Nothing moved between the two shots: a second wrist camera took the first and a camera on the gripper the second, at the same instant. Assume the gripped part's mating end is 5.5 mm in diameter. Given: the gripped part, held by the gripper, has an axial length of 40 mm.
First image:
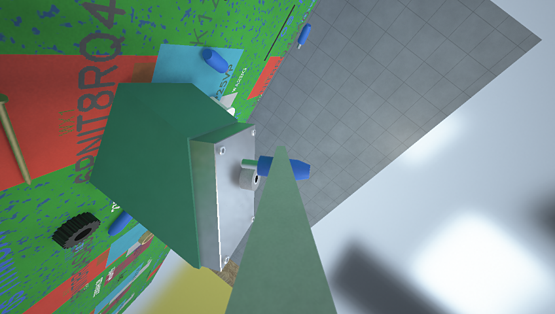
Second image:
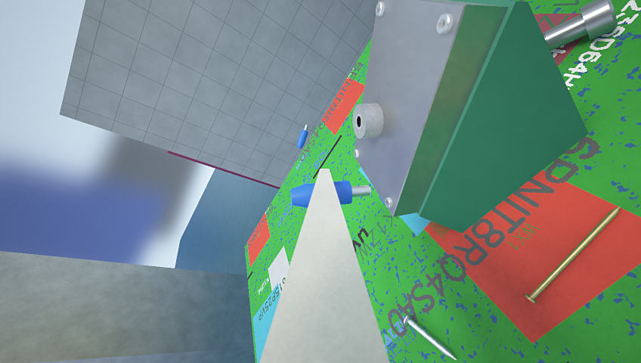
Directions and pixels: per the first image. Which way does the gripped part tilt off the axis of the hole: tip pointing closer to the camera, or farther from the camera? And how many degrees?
closer, 4 degrees
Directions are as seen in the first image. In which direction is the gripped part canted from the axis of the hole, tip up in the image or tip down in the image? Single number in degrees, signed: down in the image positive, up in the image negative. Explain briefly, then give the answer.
Tip at (241, 163)
30 mm back along its center line: (292, 169)
If it were straight, that would be at (291, 171)
The difference has a component of 1.8 px up in the image
At about 1.8 px/mm, that's 1.8 / 1.8 = 1.0 mm
Its rear end leans asin(1.0 / 30) = 2° that way, so its tip points down in the image
Answer: 2
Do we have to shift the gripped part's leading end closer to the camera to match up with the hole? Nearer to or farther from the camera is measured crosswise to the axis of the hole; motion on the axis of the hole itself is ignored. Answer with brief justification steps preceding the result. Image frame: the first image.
The first image: tip at (241, 163), hole at (256, 178)
The second image: tip at (369, 190), hole at (358, 121)
Let g be the gap along the axis, d the offset away from the first image's camera, and s the offset downward in the first image
s ≈ -8.6 mm
In the first image it looks -10.2 mm out along the axis: 0.95 g + 0.32 d + 0.01 s = -10.2
In the second image it looks 34.6 mm across the axis (down is positive): -0.81 d - 0.58 s = 34.6
Solving: g = 1.7 mm, d = -36.6 mm
Answer: no
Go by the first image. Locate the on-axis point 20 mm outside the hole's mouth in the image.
(282, 183)
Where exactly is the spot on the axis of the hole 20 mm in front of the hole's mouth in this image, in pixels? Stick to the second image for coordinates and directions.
(323, 124)
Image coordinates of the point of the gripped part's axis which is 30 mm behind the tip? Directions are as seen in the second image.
(311, 195)
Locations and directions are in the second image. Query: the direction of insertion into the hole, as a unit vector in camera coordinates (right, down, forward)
[0.96, -0.12, 0.24]
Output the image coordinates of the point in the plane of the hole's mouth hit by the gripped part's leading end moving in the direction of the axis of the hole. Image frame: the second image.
(372, 189)
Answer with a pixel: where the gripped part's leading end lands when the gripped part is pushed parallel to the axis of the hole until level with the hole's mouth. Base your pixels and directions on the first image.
(239, 162)
